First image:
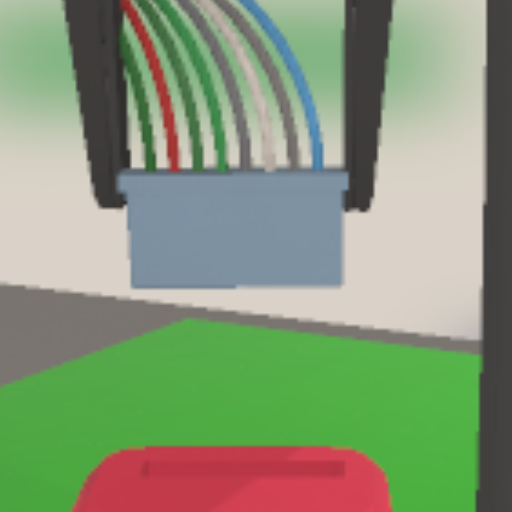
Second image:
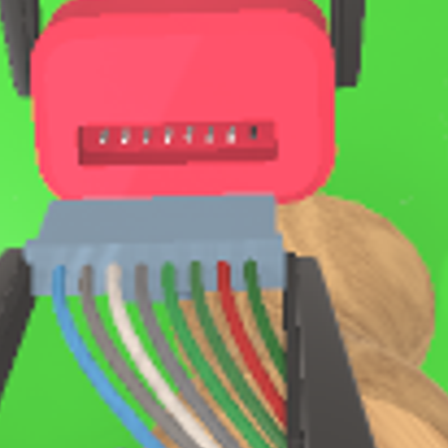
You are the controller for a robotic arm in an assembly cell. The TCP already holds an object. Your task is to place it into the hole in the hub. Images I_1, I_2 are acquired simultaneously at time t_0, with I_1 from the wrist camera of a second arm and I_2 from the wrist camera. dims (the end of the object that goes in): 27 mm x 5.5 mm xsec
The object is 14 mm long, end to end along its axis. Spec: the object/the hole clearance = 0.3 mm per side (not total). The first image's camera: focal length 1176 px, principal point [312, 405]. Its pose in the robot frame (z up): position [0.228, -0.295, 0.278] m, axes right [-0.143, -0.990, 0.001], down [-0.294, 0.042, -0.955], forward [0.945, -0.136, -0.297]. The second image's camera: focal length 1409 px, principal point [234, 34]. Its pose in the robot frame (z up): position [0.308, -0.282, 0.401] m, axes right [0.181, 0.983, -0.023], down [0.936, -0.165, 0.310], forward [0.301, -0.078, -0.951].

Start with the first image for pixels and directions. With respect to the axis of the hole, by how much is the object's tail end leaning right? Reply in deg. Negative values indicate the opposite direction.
-1
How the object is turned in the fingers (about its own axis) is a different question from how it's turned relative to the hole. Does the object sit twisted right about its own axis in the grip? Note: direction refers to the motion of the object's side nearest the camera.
yes
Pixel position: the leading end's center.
[238, 283]
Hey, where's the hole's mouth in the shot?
[242, 468]
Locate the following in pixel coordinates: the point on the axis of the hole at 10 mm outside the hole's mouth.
[240, 399]
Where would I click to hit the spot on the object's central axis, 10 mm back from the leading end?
[235, 205]
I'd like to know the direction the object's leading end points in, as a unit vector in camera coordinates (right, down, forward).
[0.01, 0.94, 0.34]
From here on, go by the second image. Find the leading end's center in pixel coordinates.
[163, 216]
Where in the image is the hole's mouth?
[176, 143]
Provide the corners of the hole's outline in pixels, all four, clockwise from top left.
[75, 125], [276, 119], [277, 161], [78, 167]
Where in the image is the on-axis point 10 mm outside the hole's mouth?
[172, 169]
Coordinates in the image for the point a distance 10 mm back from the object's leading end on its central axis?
[157, 251]
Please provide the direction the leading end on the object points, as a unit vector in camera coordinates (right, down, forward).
[0.01, -0.27, 0.96]
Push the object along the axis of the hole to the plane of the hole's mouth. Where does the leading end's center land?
[176, 142]
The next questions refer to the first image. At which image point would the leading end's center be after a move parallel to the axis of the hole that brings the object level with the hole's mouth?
[242, 469]
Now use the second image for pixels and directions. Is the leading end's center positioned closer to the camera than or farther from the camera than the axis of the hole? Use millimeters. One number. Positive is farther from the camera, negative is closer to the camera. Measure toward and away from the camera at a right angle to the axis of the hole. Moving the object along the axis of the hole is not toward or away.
-0.1
